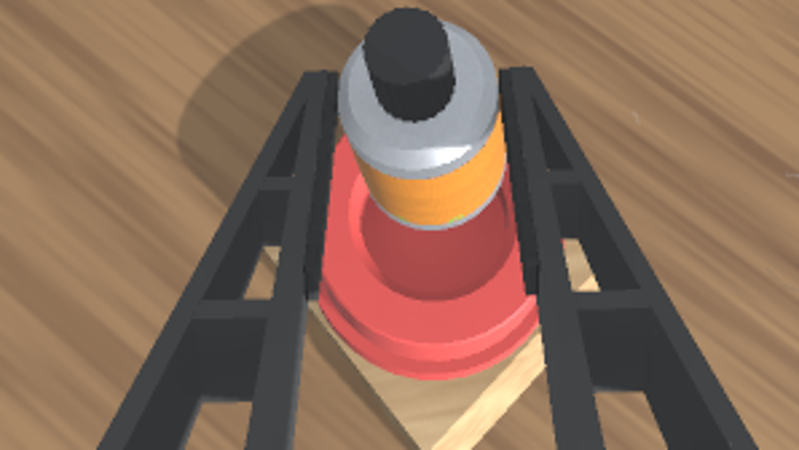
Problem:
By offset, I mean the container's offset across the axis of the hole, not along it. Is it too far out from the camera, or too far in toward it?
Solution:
Too far out from the camera, 2.4 mm.
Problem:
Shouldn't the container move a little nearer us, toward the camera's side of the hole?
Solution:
Yes
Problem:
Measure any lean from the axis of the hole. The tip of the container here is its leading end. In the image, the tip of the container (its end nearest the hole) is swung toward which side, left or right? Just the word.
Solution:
right
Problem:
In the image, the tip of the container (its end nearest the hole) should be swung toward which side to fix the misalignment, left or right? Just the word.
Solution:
left
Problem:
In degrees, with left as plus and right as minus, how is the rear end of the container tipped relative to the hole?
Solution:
+6°
